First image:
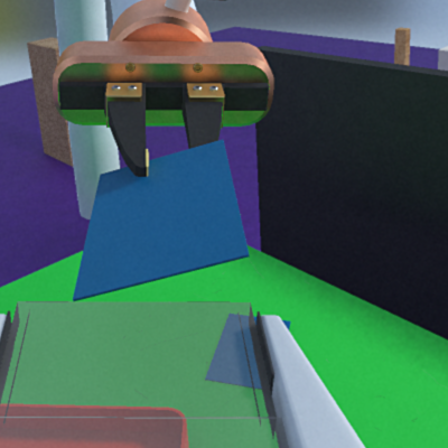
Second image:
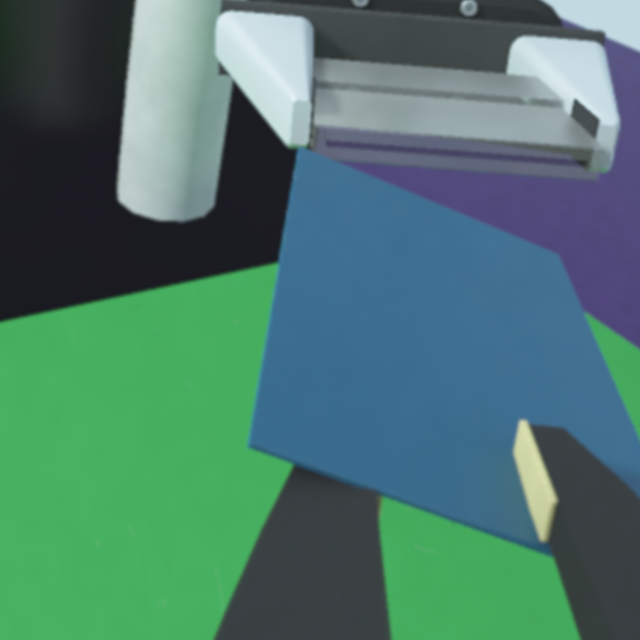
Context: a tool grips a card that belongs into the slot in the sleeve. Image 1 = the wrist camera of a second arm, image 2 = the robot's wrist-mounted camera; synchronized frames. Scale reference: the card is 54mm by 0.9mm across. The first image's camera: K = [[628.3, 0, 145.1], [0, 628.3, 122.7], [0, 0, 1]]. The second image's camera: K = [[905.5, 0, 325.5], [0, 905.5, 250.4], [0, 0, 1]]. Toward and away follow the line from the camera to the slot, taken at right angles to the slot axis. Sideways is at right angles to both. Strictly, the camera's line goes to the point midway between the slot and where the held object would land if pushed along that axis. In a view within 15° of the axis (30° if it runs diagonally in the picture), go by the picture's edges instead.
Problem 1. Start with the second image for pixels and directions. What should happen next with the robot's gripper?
Tilt the card's back end 3.8° right and 2.6° closer to the camera, pivoting on its tip. Turn it 18.6° counterclockwise, as seen from its back end. Shift the card 0.009 m right and 0.001 m closer to the camera. Then slide it straight in.
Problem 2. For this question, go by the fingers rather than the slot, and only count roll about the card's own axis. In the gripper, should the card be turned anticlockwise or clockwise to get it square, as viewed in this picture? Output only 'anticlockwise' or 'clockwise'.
anticlockwise
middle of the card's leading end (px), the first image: (159, 278)
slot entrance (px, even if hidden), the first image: (134, 311)
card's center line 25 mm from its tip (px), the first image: (159, 234)
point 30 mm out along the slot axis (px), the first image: (135, 242)
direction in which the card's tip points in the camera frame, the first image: [-0.03, 0.36, -0.93]
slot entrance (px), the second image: (457, 153)
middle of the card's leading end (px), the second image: (431, 203)
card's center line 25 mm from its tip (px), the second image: (442, 263)
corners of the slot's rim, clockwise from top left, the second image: (330, 140), (584, 160), (583, 167), (330, 147)
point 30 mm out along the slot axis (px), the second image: (482, 202)
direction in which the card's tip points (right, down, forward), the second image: [0.03, -0.44, 0.90]
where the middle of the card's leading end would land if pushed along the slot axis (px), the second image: (420, 172)
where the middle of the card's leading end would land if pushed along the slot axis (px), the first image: (161, 325)
